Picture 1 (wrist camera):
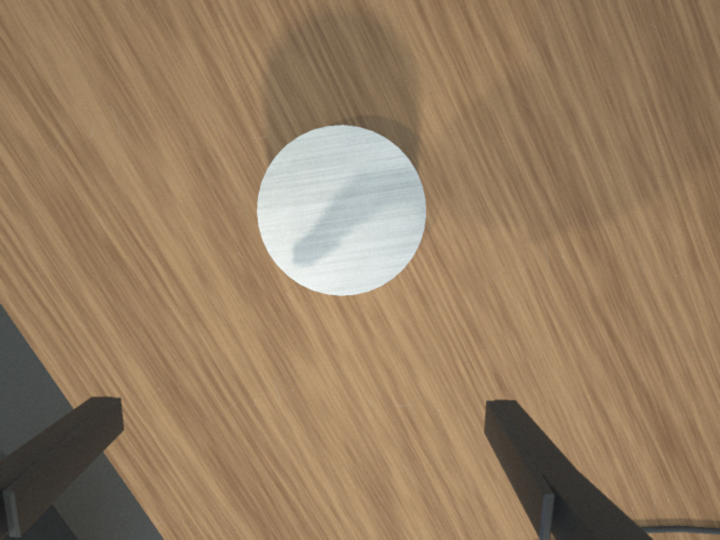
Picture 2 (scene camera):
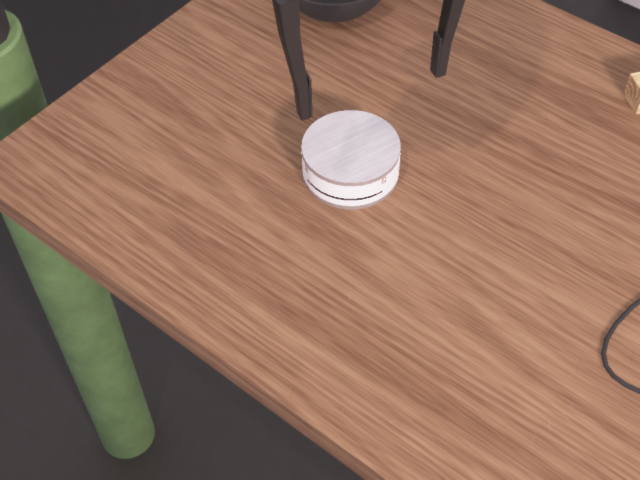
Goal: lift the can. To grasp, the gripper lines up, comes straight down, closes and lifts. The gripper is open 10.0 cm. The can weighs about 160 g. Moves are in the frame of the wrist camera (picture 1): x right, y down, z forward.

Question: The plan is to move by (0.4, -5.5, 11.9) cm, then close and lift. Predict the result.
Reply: It's held firmly, and lifts cleanly.

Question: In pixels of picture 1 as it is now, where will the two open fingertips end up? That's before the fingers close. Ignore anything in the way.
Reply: (250, 242) and (430, 244)

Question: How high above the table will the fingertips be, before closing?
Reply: 1.6 cm
